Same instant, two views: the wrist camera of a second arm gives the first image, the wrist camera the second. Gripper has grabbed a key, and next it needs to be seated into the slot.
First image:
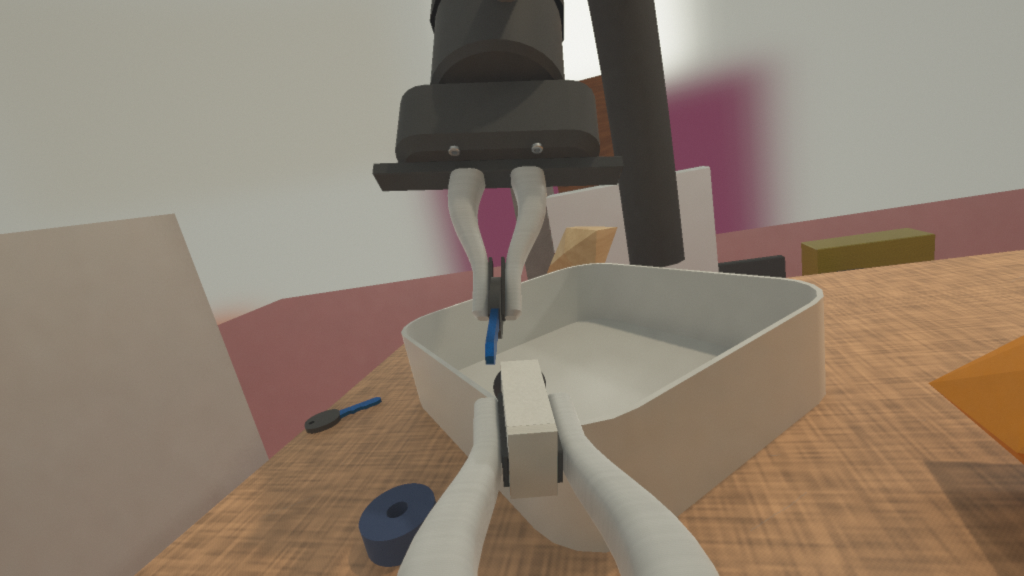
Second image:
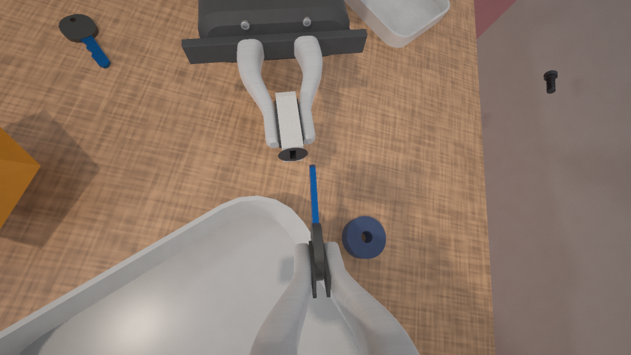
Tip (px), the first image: (489, 360)
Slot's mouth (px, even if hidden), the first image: (519, 386)
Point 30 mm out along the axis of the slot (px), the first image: (511, 340)
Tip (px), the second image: (312, 165)
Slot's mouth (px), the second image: (293, 154)
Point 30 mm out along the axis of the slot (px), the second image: (300, 213)
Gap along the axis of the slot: 8.9 mm
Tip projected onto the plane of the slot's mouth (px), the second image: (309, 149)
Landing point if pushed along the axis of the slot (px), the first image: (490, 375)

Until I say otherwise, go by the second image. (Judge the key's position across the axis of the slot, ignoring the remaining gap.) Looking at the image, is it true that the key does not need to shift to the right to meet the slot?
Yes

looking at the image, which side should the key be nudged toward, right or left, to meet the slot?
left

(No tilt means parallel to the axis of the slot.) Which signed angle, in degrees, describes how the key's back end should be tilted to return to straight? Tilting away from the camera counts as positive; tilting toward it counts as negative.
+3°

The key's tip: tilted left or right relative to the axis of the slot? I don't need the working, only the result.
Right

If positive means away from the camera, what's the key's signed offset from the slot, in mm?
-3.4 mm

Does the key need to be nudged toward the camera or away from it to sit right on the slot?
Away from it

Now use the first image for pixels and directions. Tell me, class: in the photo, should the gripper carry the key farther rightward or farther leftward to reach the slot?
It should carry it farther rightward.
